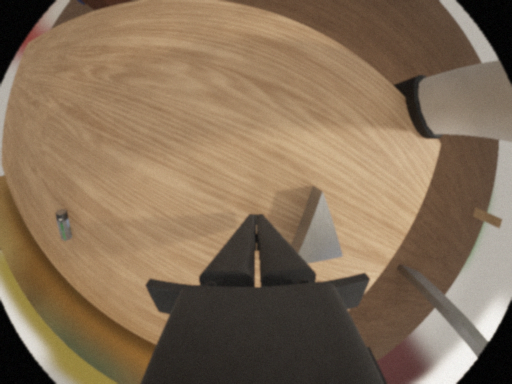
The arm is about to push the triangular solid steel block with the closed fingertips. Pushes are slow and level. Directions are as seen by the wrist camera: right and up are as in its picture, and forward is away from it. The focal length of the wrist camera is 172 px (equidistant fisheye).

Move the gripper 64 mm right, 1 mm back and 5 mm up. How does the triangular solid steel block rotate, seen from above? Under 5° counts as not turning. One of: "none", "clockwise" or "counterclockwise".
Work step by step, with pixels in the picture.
The push goes from [256, 222] to [324, 215].
In the picture, it goes mostly right.
The center of mass is at [316, 234].
The push's line passes above the center of mass.
Pushing right, above the center of mass, turns it clockwise.
Answer: clockwise
